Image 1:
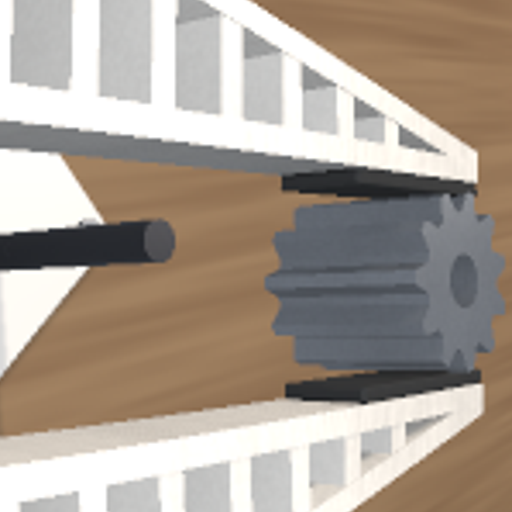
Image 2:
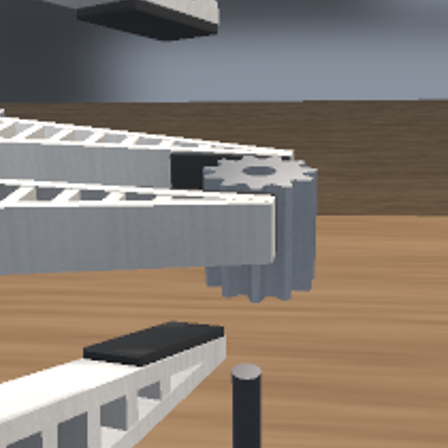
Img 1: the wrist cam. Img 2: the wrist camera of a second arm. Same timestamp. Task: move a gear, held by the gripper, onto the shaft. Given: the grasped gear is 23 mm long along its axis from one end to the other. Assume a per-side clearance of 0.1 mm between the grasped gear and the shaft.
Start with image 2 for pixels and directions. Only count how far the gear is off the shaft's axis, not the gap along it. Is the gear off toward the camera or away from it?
toward
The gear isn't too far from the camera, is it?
No, it isn't.
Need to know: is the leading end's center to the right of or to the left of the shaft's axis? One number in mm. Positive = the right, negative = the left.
2.9
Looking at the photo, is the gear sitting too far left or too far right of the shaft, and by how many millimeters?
Too far right, 2.9 mm
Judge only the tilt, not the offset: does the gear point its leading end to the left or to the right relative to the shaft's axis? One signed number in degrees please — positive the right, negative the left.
-0.2
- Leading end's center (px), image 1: [318, 286]
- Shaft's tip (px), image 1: [160, 240]
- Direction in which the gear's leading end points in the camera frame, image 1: [-0.84, 0.04, 0.54]
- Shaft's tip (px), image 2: [246, 371]
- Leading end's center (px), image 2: [259, 277]
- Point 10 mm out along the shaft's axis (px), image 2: [246, 332]
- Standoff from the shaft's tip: 27.3 mm
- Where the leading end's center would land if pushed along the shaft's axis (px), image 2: [259, 391]
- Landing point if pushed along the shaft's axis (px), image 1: [180, 290]
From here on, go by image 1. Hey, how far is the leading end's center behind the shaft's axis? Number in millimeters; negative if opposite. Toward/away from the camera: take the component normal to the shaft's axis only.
3.9
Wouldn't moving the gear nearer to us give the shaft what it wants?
Yes
